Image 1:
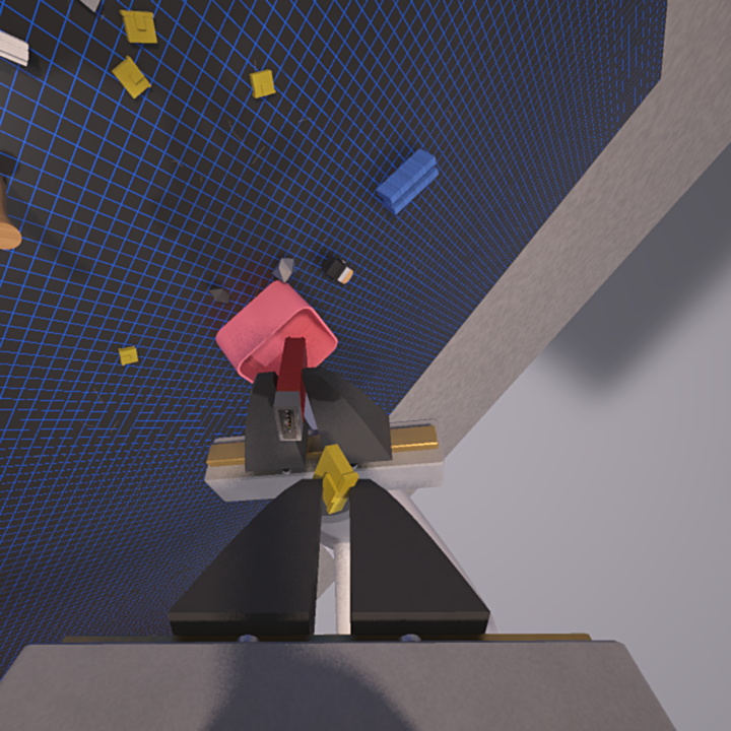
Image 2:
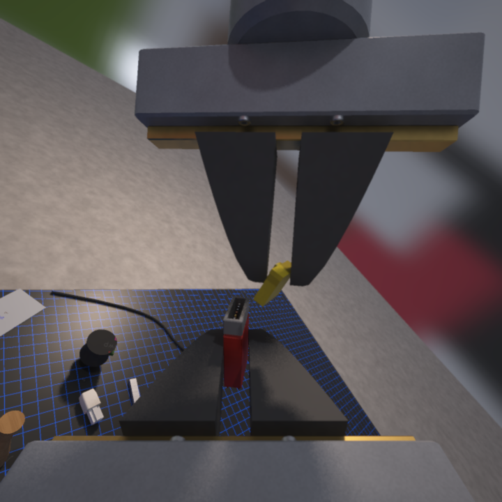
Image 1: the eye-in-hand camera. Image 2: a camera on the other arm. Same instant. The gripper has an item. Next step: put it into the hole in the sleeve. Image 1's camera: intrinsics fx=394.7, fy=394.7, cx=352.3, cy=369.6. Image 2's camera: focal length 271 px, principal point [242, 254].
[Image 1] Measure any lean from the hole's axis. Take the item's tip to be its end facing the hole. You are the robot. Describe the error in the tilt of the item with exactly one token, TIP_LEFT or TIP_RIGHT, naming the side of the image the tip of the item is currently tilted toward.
TIP_LEFT
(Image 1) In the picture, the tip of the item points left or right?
left
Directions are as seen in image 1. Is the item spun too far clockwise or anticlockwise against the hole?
clockwise
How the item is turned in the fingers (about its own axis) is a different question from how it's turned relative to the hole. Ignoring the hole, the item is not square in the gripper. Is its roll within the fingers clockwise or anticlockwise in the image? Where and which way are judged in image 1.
Clockwise
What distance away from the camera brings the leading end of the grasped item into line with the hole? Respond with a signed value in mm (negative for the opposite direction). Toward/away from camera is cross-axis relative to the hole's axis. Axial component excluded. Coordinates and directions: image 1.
-5
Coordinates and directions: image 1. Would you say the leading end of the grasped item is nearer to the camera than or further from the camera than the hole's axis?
Further
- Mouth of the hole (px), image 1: [288, 424]
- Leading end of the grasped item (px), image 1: [324, 460]
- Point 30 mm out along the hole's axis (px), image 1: [278, 499]
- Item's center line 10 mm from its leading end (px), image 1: [336, 482]
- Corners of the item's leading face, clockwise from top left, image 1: [325, 445], [336, 443], [323, 474], [311, 477]
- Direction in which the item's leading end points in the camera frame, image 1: [-0.47, -0.63, 0.62]
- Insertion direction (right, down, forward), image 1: [-0.01, -0.71, 0.70]
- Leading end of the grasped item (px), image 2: [266, 297]
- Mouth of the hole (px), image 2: [237, 307]
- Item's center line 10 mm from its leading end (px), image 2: [278, 279]
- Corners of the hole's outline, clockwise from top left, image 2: [235, 297], [246, 298], [239, 319], [227, 318]
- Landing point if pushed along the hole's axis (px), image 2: [264, 319]
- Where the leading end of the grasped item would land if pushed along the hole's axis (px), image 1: [325, 435]
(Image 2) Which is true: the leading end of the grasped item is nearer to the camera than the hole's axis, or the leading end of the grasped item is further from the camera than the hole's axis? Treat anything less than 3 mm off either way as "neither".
Nearer
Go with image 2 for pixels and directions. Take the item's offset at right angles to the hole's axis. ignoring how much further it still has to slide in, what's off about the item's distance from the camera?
it's too close
